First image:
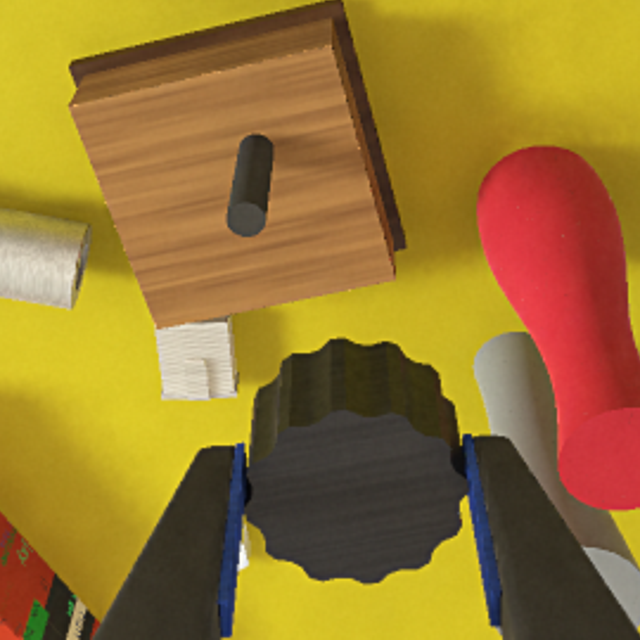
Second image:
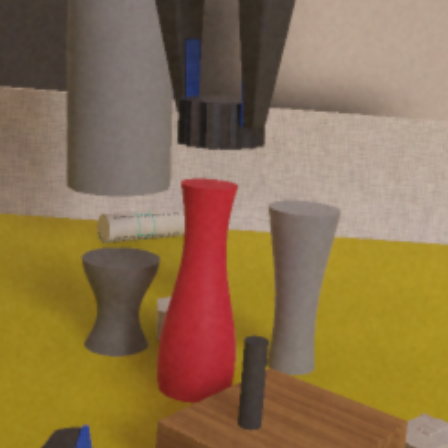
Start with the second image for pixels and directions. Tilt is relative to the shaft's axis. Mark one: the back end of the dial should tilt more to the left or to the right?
right
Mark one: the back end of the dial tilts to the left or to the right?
left
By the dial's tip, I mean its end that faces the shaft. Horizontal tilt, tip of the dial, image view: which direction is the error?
Right
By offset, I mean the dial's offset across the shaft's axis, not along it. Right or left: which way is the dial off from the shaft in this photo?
It's off to the left.
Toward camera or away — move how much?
14.3 mm toward the camera.
